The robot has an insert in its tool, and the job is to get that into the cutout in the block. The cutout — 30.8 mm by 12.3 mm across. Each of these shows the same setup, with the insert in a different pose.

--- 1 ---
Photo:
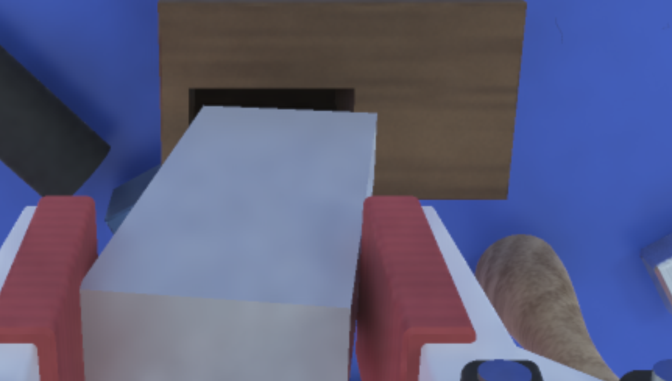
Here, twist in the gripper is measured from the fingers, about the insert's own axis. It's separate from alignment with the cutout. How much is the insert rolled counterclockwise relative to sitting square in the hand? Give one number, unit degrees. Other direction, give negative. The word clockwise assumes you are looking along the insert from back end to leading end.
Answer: 0
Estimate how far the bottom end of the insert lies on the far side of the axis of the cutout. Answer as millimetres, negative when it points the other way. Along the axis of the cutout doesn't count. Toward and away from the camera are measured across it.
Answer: 1
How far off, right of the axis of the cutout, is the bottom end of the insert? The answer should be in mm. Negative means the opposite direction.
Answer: 3
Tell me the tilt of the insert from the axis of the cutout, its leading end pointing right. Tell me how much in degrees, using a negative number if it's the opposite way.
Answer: 9
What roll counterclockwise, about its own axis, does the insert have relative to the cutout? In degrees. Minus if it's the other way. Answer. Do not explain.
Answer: 0
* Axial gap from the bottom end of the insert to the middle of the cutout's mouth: 11 mm

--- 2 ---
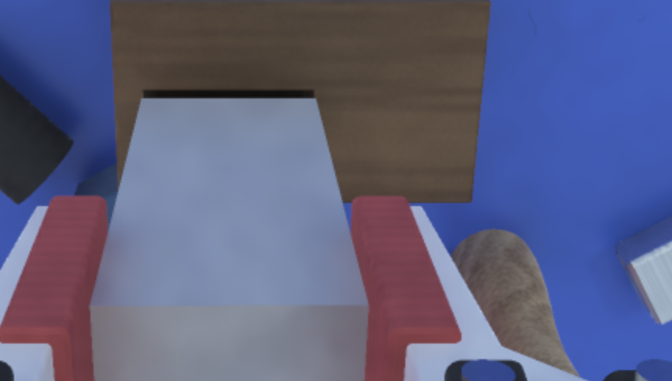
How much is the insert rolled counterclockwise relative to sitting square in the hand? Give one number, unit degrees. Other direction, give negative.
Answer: 0
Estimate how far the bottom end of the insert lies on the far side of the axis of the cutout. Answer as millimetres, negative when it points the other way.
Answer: 0
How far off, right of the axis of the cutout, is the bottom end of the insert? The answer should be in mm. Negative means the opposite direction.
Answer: 0
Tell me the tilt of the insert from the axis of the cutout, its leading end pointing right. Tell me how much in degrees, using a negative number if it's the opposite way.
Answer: 0
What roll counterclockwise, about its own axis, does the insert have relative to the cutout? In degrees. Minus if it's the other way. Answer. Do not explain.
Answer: 0
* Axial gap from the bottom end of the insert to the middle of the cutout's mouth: 5 mm
